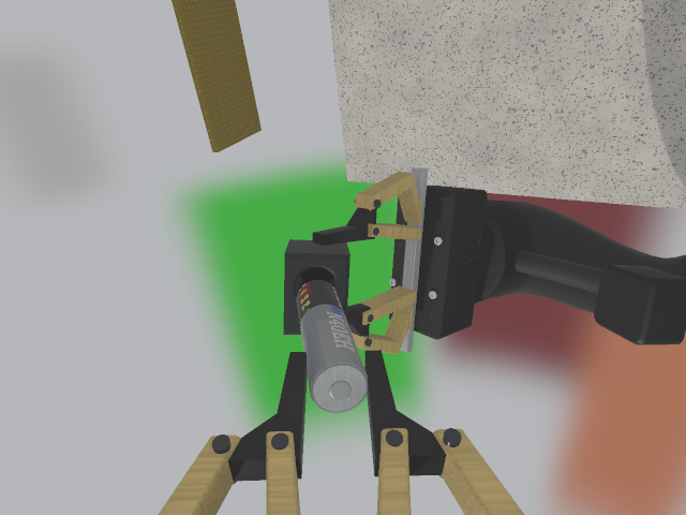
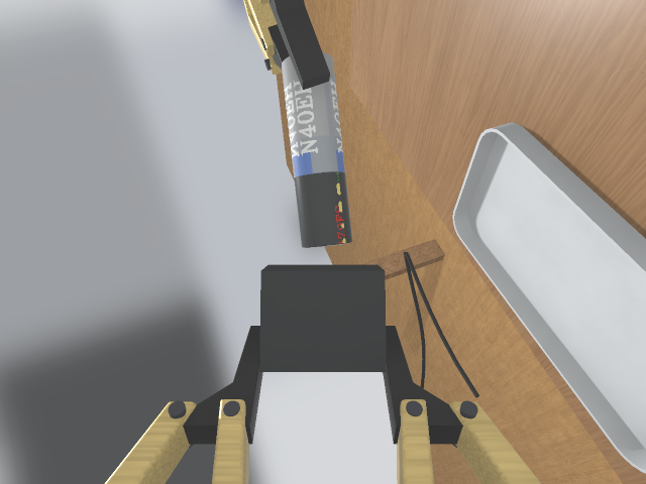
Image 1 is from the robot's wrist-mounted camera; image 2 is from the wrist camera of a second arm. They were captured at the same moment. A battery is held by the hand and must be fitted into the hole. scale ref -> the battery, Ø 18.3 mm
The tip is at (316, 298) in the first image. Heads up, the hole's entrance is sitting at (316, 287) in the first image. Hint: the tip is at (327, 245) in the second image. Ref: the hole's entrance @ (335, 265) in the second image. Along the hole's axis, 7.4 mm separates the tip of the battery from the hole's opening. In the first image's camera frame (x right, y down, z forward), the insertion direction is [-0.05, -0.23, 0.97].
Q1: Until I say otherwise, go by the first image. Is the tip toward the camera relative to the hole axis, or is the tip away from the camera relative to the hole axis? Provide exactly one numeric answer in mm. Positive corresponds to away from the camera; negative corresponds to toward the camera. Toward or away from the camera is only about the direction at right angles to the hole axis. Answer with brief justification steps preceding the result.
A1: The first image: tip at (316, 298), hole at (316, 287)
The second image: tip at (327, 245), hole at (335, 265)
Let g be the gap along the axis, d the offset away from the first image's camera, and s the offset to the right in the first image
s ≈ 0.3 mm
In the first image it looks 4.9 mm out along the axis: 0.29 g + 0.96 d = 4.9
In the second image it looks 7.4 mm out along the axis: 1.0 g + 0.02 s = 7.4
Solving: g = 7.4 mm, d = 2.9 mm
Final answer: 2.9
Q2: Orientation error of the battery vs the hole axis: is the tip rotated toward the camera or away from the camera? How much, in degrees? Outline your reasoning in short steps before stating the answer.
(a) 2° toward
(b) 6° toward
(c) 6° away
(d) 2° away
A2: Tip at (316, 298)
50 mm back along its center line: (333, 361)
If it were straight, that would be at (315, 346)
The difference has a component of 15.3 px away from the camera
At about 2.78 px/mm, that's 15.3 / 2.78 = 5.5 mm
Its rear end leans asin(5.5 / 50) = 6° that way, so its tip points toward the camera
Final answer: b
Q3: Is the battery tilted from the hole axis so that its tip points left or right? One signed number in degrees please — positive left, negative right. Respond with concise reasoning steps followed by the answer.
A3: Tip at (316, 298)
50 mm back along its center line: (333, 361)
If it were straight, that would be at (315, 346)
The difference has a component of 18.0 px right
At about 3.0 px/mm, that's 18.0 / 3.0 = 6.0 mm
Its rear end leans asin(6.0 / 50) = 7° that way, so its tip points left
Final answer: 7
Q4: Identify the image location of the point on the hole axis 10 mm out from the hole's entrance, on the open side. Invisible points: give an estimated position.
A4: (316, 294)
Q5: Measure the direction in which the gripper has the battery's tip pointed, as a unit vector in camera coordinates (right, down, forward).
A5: [-0.16, -0.33, 0.93]
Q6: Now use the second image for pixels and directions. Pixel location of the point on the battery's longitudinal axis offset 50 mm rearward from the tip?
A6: (311, 104)
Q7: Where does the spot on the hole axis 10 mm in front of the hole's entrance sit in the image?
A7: (335, 237)
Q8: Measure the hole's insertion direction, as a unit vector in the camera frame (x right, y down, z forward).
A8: [0.00, 1.00, -0.08]
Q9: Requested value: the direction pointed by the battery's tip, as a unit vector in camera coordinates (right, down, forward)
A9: [0.11, 0.99, 0.04]
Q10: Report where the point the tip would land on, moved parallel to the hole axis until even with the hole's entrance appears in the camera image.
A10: (327, 265)
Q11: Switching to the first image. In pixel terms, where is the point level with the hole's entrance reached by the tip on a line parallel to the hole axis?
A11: (317, 293)
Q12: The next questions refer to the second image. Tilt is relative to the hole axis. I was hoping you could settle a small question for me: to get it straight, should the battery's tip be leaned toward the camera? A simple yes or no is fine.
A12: Yes
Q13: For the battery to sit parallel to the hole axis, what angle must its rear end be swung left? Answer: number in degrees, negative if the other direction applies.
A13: -6
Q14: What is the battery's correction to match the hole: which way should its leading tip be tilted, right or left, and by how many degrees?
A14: Left, 6 degrees
